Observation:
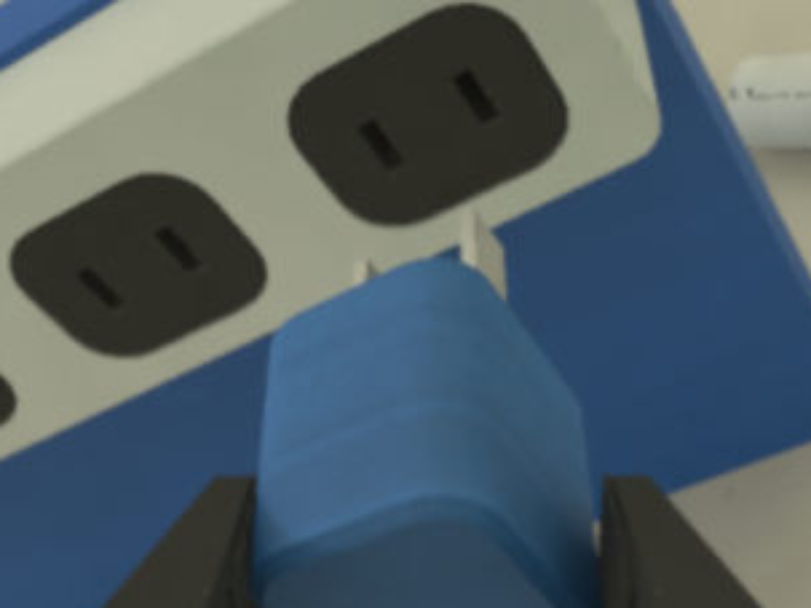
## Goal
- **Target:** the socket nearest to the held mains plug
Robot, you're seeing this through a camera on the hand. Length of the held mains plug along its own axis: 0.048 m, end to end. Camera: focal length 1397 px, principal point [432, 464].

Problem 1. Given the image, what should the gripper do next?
It's lined up and straight, so slide it straight in.

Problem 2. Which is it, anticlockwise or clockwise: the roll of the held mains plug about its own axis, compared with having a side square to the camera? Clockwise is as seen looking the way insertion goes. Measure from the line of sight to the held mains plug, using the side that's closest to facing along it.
anticlockwise

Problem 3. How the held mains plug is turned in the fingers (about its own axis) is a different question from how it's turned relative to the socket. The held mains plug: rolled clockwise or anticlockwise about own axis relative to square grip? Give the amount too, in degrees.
31° anticlockwise

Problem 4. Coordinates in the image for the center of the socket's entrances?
[428, 123]

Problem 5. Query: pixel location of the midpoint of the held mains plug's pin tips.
[428, 253]

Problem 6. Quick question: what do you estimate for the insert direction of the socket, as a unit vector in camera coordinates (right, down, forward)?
[-0.01, -0.74, 0.67]

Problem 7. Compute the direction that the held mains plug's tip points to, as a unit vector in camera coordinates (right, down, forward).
[-0.01, -0.74, 0.67]

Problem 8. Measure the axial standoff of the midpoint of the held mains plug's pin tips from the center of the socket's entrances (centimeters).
2.39

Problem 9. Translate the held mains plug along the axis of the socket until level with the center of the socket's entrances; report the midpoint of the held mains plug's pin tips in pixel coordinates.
[426, 120]

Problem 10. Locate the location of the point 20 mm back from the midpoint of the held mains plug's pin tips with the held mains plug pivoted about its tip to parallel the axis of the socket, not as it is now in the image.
[430, 389]

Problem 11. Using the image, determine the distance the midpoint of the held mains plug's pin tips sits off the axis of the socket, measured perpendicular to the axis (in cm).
0.05
